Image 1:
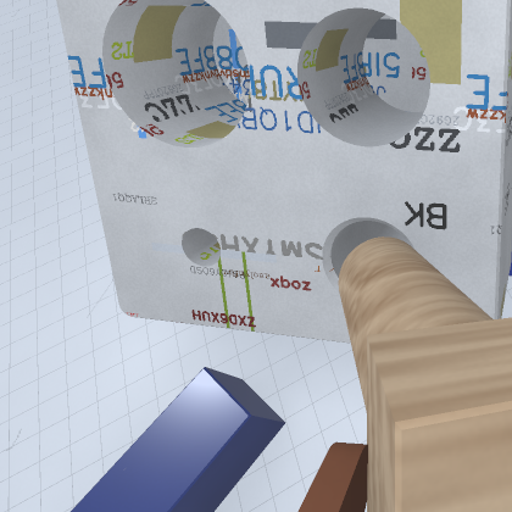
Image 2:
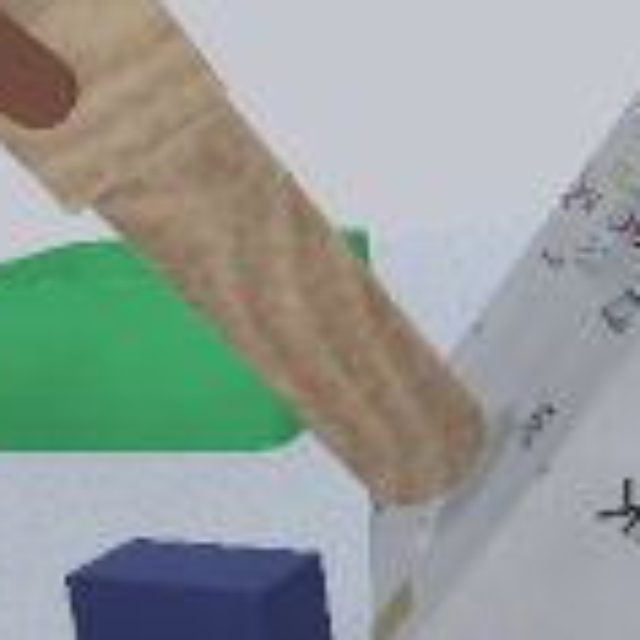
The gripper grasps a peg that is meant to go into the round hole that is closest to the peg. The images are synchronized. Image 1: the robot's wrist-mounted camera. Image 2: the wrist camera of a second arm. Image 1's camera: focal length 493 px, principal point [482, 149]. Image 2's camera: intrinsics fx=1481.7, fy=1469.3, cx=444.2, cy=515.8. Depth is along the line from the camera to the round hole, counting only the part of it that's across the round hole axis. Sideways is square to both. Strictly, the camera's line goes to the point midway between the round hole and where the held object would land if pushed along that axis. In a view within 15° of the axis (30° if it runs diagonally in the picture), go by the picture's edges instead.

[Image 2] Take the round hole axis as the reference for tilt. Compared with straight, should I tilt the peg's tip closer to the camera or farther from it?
Closer to the camera.
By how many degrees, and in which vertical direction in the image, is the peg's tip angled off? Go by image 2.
11° down
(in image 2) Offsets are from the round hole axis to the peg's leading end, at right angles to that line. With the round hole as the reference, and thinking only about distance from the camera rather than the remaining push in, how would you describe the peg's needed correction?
Further from the camera
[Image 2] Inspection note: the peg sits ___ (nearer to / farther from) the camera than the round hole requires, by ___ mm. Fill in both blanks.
Nearer to, 7.8 mm
